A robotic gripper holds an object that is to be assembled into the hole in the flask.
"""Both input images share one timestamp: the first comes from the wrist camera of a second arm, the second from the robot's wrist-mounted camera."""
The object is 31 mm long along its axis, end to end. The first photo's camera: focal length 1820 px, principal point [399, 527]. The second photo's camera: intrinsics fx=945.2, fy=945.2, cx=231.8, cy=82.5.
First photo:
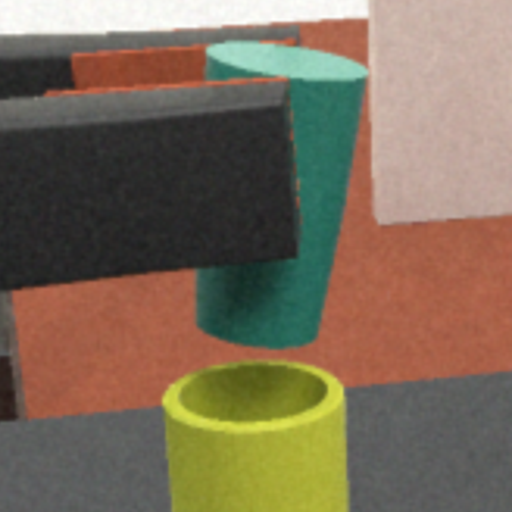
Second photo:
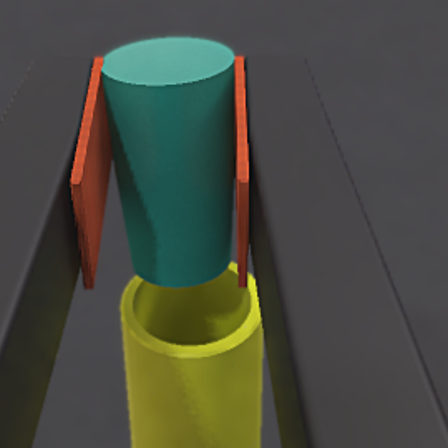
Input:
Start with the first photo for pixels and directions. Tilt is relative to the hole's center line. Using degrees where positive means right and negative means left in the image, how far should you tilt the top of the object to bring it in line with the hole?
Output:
-10°
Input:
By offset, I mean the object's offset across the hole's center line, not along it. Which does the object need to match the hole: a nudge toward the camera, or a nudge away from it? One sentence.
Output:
It needs a nudge toward the camera.
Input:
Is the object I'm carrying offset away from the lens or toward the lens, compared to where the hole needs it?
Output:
It's offset away from the lens.
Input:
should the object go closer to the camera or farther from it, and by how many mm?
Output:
closer to the camera, 1.3 mm
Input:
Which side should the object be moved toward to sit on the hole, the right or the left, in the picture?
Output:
left
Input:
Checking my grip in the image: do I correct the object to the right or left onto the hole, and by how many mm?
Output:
Left, 0.8 mm
